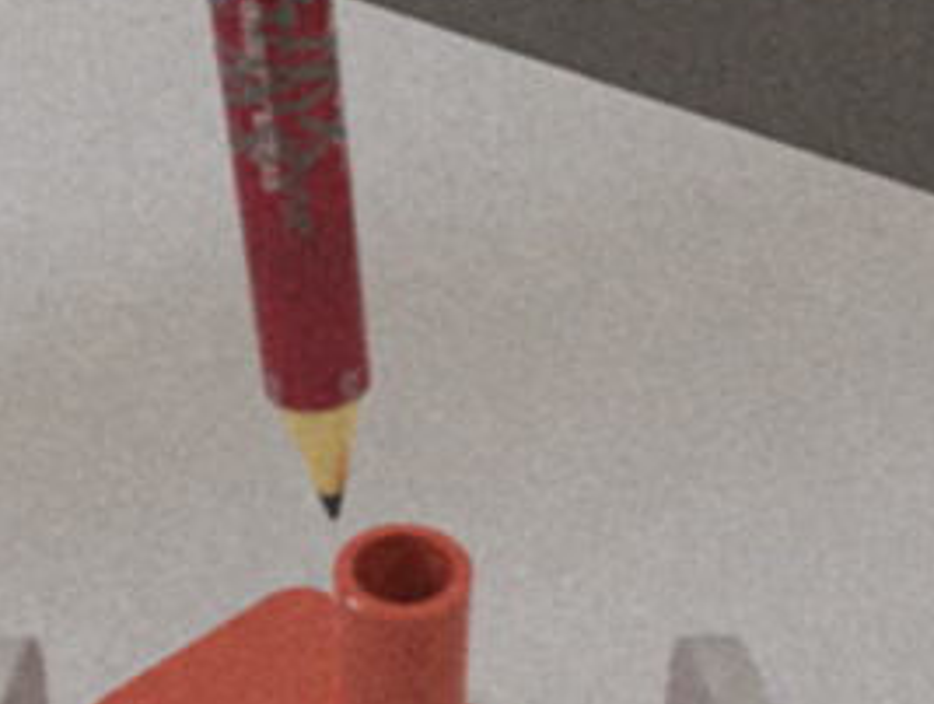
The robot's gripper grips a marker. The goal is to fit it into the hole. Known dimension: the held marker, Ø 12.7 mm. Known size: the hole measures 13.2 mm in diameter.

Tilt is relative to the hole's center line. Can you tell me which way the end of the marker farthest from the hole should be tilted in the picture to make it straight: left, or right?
Right

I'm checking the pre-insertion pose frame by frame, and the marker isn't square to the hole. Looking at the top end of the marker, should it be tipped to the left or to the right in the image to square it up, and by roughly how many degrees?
To the right, about 5°

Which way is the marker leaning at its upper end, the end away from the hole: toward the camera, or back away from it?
Back away from it

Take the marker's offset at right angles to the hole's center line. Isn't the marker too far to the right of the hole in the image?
No

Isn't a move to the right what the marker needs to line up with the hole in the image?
Yes

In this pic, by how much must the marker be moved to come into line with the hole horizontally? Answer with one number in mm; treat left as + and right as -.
-8.6 mm
